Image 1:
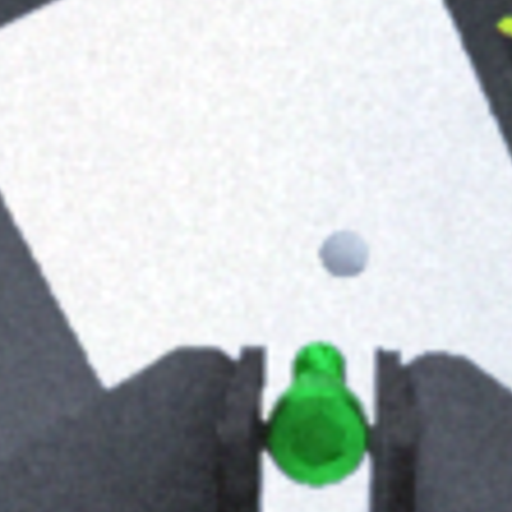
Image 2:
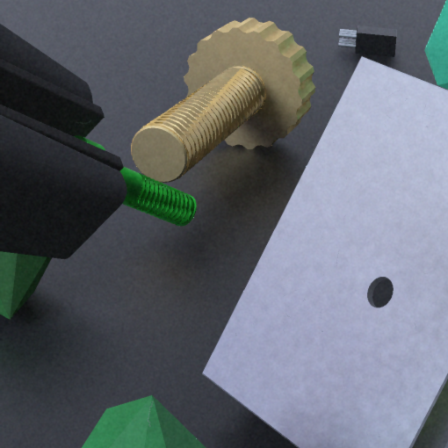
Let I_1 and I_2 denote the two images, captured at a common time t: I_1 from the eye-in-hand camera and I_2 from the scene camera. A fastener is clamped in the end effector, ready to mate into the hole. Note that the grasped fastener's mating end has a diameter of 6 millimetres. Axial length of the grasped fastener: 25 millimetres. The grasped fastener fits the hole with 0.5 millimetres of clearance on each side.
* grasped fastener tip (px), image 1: (319, 366)
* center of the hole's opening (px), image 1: (344, 254)
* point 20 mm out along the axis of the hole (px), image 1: (345, 283)
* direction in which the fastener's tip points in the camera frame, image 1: [-0.01, -0.27, 0.96]
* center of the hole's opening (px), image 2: (380, 292)
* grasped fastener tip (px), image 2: (185, 211)
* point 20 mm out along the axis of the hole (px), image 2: (321, 268)
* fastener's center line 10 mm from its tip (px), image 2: (141, 192)
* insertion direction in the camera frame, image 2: [0.54, 0.22, 0.81]
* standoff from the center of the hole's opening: 54.3 mm
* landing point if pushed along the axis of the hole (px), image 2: (369, 287)
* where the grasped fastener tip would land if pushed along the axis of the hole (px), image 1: (323, 266)
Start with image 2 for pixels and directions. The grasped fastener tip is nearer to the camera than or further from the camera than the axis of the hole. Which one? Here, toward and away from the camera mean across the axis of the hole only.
further
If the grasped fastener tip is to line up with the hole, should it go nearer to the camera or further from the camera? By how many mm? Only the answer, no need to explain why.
nearer, 3.3 mm
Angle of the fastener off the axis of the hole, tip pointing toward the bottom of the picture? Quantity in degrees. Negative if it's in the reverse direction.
0
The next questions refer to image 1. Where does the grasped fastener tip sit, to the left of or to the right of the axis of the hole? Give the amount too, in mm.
left, 2.9 mm
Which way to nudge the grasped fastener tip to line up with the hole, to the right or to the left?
right
